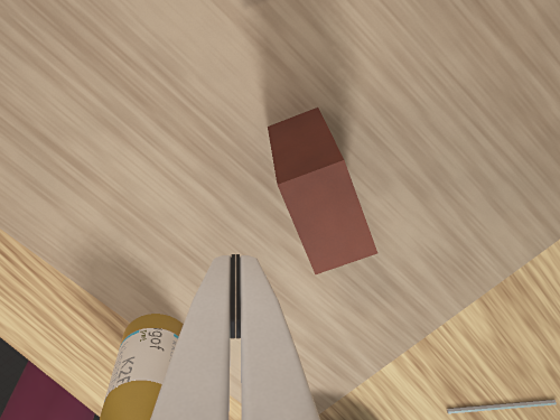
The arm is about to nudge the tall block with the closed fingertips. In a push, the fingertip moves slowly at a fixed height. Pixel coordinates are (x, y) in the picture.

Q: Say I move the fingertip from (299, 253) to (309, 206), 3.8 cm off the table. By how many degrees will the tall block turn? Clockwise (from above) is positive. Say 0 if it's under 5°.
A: 0
